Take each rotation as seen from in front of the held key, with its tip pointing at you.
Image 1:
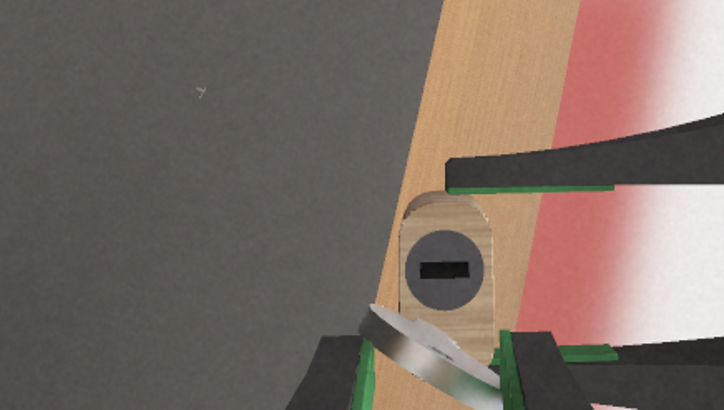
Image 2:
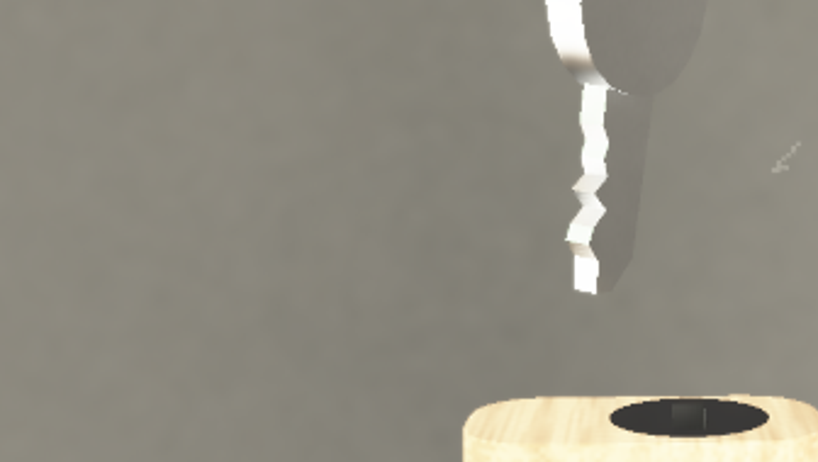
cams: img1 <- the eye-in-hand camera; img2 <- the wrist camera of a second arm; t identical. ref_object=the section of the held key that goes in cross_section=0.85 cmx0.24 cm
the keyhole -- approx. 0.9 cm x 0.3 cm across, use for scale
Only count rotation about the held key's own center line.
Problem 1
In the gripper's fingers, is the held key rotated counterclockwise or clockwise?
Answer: counterclockwise
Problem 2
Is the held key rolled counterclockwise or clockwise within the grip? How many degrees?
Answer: counterclockwise, 31°
